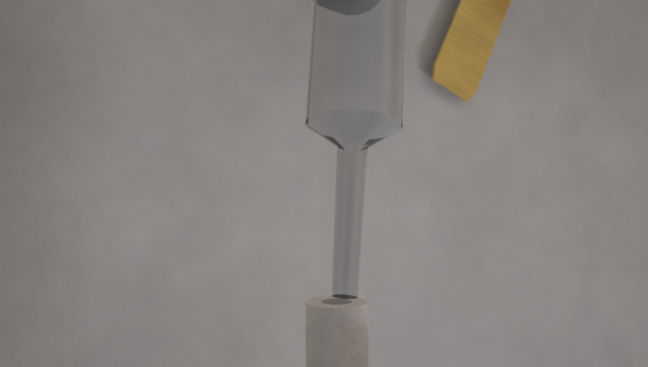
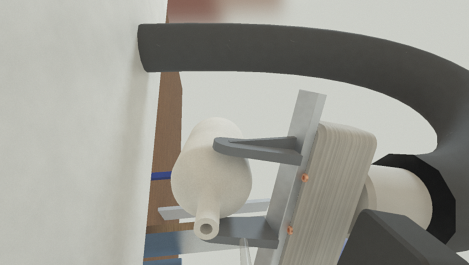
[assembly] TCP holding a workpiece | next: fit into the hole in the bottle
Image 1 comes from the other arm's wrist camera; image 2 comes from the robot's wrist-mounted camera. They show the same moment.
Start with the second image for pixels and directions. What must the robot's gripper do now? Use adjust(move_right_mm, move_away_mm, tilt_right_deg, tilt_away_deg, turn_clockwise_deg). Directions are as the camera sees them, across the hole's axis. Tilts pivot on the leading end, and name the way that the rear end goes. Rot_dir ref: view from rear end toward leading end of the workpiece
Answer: adjust(-16.0, -3.4, 0, 4, 0)
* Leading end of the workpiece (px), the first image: (344, 296)
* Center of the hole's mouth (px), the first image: (336, 301)
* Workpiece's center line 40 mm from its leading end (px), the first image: (358, 22)
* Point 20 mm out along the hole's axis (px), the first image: (335, 190)
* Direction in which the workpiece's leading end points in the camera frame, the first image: [-0.06, 0.99, -0.14]
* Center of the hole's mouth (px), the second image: (206, 229)
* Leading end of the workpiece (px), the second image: (243, 241)
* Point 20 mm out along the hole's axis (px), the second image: (202, 263)
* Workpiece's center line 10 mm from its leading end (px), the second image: (245, 257)
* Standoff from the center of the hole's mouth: 3.8 mm
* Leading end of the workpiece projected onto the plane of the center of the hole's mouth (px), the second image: (242, 235)
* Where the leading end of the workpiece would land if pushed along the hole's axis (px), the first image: (345, 326)
